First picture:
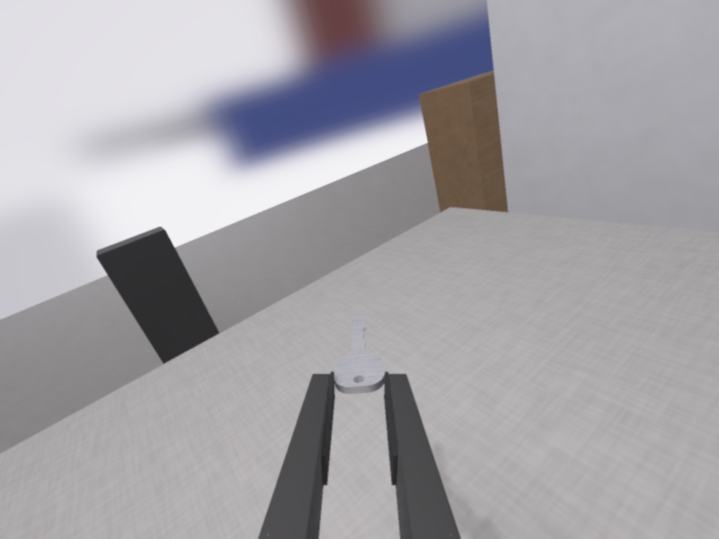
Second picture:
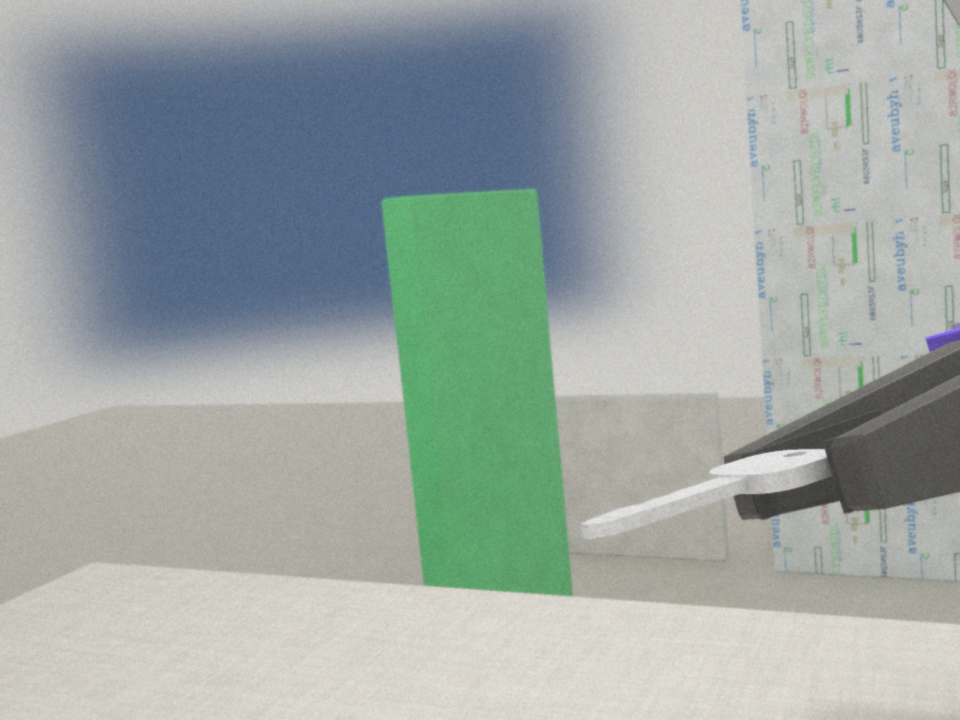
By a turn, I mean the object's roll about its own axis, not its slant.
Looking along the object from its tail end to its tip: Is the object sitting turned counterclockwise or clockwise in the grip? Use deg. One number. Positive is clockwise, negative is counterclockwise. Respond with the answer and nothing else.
-6
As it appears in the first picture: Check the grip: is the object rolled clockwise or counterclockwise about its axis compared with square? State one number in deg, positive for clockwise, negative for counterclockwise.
-6
